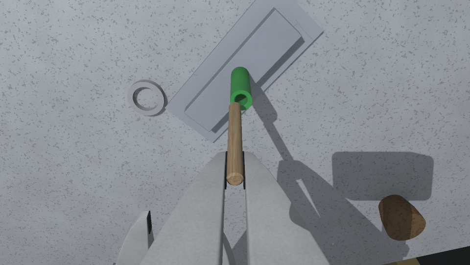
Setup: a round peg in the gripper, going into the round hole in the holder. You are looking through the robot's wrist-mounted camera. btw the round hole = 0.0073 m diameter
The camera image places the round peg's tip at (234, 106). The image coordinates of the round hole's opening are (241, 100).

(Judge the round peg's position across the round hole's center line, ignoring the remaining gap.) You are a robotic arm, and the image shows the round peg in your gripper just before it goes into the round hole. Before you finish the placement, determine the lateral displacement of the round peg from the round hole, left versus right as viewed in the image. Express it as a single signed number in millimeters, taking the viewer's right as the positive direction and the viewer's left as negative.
-3.5 mm
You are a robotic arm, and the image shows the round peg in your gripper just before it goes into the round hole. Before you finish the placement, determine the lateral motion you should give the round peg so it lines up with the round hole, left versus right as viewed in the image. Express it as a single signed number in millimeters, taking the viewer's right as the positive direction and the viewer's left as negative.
+3.5 mm
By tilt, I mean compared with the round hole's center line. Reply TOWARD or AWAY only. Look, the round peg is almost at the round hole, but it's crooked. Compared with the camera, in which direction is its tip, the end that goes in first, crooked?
TOWARD
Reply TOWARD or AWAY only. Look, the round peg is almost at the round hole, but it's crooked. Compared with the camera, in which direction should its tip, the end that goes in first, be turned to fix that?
AWAY
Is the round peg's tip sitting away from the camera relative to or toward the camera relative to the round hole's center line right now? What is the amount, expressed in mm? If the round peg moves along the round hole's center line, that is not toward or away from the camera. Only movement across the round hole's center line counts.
Away, 0.5 mm
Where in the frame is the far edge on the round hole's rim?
(241, 106)
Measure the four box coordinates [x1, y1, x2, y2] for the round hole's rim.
[234, 94, 247, 106]
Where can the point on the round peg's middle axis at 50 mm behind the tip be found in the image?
(234, 162)
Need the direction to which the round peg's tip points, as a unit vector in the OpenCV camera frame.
[0.00, -0.54, 0.84]
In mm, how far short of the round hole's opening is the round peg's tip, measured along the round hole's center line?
7.1 mm
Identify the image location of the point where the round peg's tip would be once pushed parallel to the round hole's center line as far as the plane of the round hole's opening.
(235, 101)
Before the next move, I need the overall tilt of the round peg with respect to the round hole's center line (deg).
3°
